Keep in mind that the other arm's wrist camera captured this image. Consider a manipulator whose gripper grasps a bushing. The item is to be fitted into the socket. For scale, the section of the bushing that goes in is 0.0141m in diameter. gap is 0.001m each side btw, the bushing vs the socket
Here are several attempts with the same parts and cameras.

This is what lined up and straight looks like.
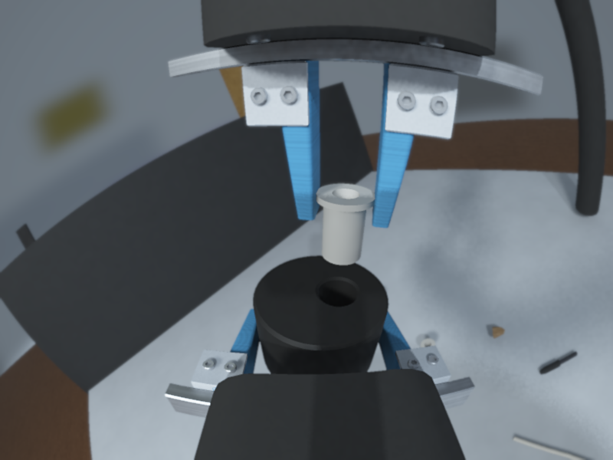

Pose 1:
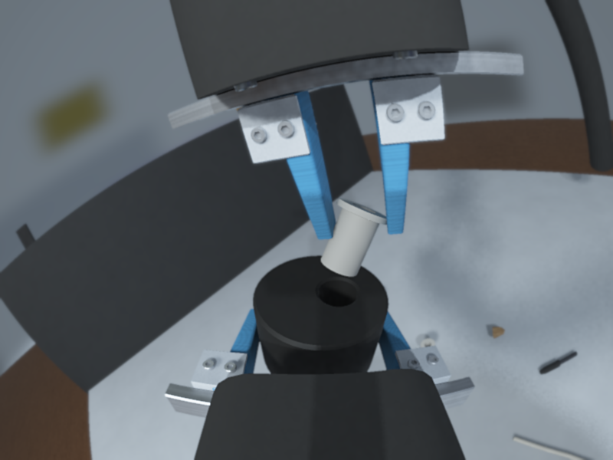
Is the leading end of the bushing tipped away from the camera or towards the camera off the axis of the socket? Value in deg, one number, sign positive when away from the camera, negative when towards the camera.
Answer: -17.2

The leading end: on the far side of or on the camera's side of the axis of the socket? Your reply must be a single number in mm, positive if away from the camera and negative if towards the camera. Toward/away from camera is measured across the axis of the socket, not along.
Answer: -2

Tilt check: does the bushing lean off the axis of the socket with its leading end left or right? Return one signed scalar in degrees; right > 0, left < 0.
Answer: -18.1
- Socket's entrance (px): [338, 290]
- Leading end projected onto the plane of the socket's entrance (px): [336, 294]

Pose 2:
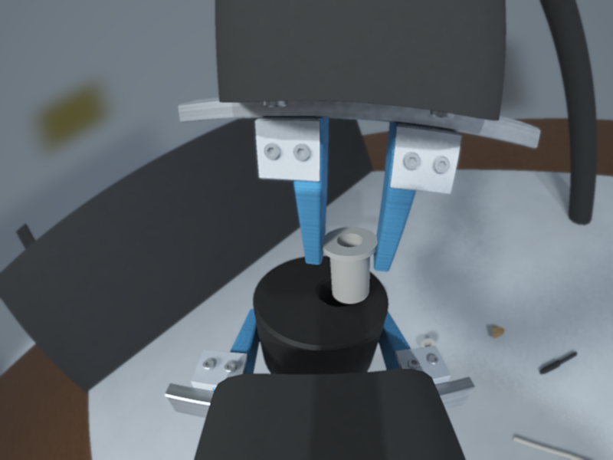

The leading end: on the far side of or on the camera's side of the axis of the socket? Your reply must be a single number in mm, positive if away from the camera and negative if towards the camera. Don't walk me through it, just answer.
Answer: -2

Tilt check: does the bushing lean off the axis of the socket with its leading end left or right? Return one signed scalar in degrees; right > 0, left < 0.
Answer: +6.1
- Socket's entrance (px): [338, 290]
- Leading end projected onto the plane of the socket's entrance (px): [349, 295]
